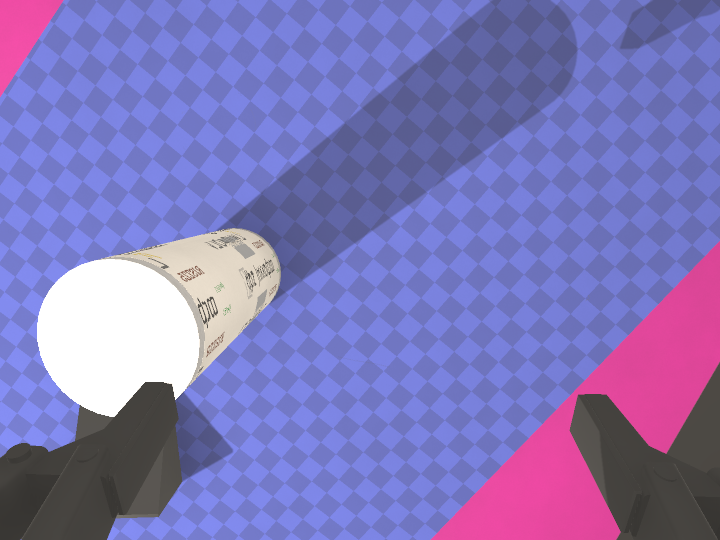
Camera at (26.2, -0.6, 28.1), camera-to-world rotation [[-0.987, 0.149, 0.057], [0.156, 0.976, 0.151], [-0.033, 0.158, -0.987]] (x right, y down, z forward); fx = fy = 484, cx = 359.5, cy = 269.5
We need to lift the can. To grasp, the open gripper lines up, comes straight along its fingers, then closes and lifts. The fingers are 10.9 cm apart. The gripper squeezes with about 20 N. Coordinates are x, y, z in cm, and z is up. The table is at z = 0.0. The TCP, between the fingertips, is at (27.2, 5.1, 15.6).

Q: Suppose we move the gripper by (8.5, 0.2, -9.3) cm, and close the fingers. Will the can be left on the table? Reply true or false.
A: true
